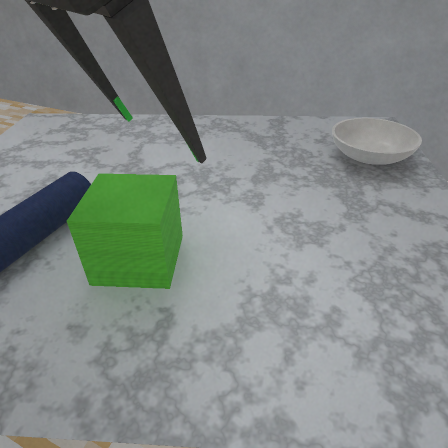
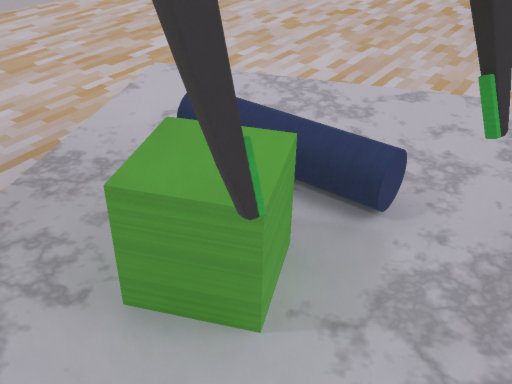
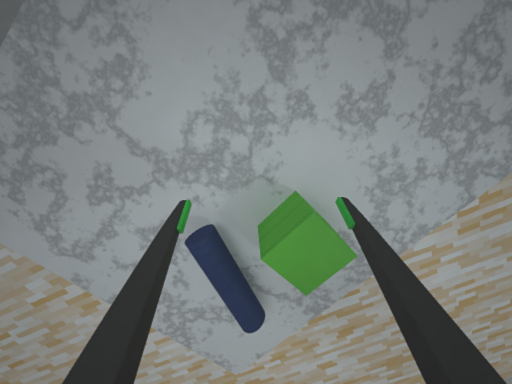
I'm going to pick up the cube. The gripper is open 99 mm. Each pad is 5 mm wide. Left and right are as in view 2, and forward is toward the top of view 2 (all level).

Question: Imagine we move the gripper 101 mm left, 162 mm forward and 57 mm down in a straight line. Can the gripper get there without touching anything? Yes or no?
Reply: No
